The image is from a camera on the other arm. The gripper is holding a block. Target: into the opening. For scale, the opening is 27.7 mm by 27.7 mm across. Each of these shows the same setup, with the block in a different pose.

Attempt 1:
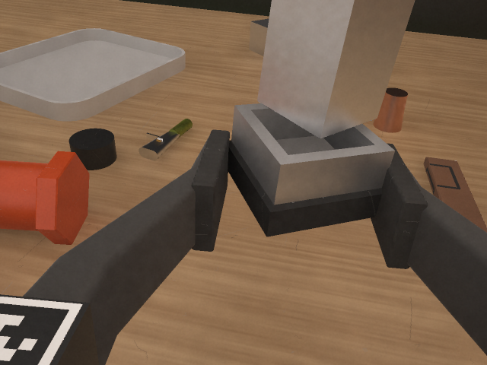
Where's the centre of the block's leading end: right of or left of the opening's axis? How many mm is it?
Right, 1.0 mm
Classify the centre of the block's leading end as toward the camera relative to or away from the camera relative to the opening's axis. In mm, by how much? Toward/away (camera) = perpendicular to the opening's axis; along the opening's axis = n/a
Away, 5.9 mm
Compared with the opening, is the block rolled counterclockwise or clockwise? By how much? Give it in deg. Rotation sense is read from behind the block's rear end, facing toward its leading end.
Counterclockwise, 19 degrees
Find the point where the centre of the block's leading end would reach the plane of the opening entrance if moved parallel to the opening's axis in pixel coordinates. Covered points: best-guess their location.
(315, 119)

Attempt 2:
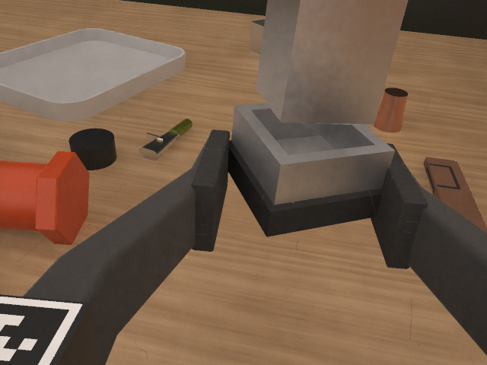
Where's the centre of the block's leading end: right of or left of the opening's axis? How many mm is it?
Left, 0.9 mm
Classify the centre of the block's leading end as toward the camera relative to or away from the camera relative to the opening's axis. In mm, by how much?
Toward, 2.9 mm
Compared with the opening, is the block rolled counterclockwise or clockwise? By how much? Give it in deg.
Clockwise, 9 degrees
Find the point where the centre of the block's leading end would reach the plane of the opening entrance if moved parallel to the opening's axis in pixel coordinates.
(306, 130)

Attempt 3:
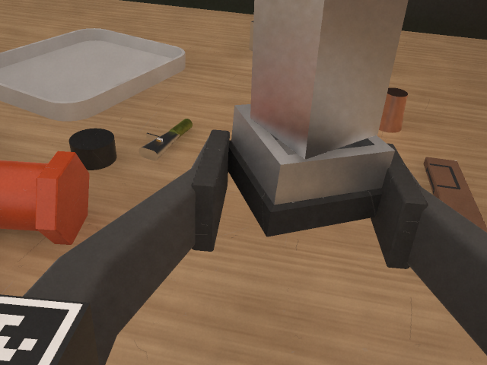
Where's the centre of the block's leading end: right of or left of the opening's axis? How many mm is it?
Right, 0.6 mm
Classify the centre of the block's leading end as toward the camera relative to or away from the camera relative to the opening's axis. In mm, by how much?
Toward, 3.0 mm
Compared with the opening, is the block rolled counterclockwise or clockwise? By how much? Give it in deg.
Counterclockwise, 11 degrees
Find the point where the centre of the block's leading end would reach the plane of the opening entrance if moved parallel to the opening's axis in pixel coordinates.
(311, 131)

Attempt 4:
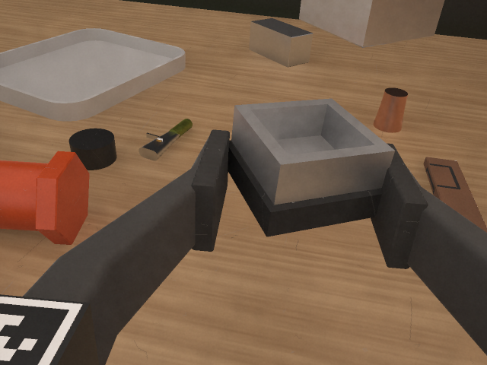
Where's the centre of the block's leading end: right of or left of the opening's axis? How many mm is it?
Right, 9.1 mm
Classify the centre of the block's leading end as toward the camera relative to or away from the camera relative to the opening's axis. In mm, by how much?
Away, 9.9 mm
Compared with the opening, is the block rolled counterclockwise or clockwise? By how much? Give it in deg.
Counterclockwise, 10 degrees
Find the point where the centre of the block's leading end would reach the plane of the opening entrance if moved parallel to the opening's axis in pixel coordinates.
(342, 118)

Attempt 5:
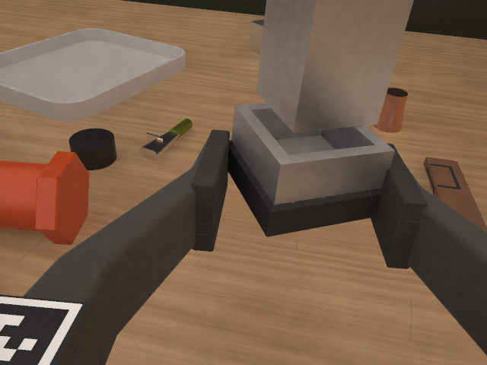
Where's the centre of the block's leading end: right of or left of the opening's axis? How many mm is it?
0.0 mm
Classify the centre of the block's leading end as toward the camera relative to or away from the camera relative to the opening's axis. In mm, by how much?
0.0 mm
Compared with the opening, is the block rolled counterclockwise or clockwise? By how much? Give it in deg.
0 degrees
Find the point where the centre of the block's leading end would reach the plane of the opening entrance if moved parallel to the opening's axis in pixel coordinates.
(310, 126)

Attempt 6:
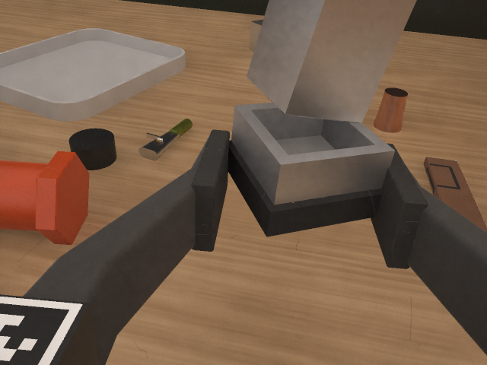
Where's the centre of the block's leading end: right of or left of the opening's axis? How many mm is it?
Left, 3.8 mm
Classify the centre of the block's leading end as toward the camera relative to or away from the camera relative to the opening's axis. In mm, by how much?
Away, 2.3 mm
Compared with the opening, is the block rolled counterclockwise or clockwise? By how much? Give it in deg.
Counterclockwise, 2 degrees
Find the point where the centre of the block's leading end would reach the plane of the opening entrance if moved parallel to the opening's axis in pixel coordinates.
(298, 121)

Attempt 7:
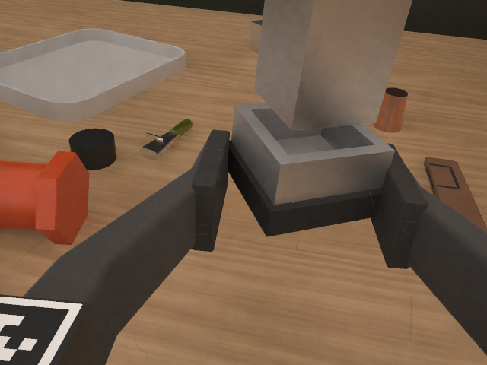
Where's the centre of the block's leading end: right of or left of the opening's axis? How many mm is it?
Left, 0.6 mm
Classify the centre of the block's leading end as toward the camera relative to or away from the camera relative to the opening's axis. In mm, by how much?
Toward, 0.4 mm
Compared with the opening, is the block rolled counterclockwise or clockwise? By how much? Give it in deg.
0 degrees
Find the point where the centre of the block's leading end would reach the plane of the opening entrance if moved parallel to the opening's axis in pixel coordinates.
(308, 126)
